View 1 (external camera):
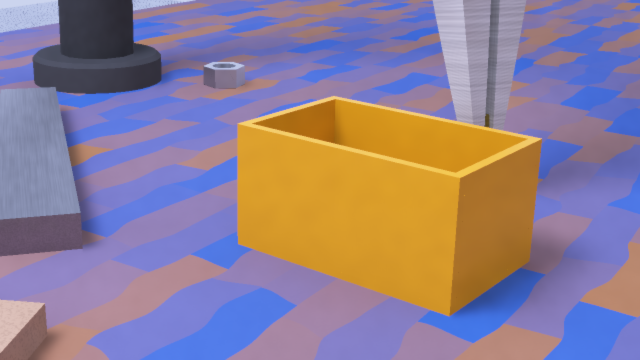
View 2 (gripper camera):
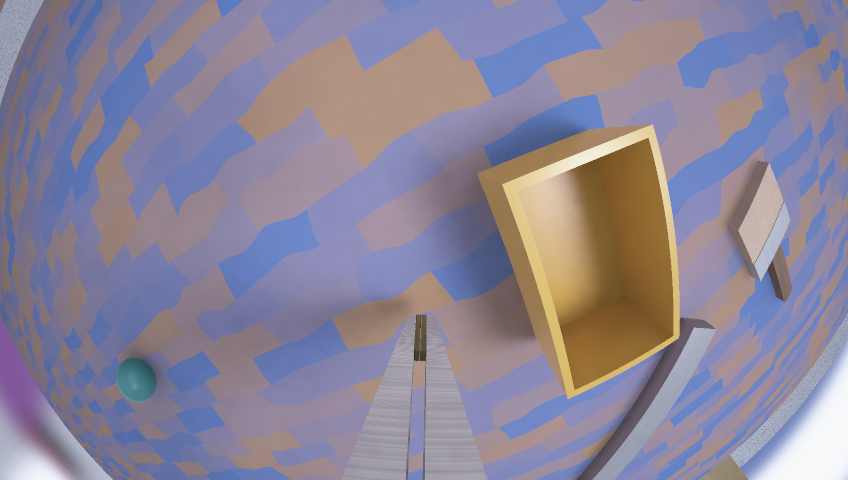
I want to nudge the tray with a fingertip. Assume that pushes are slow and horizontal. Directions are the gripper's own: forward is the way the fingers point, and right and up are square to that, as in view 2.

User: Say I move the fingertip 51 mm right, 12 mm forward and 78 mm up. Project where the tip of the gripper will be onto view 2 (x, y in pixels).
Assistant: (543, 158)

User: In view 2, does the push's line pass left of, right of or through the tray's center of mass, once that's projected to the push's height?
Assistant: Left of it

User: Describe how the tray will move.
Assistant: It slides, and turns clockwise by about 30° (seen from above).

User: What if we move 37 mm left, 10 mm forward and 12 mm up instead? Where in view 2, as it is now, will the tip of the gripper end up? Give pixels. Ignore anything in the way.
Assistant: (347, 283)
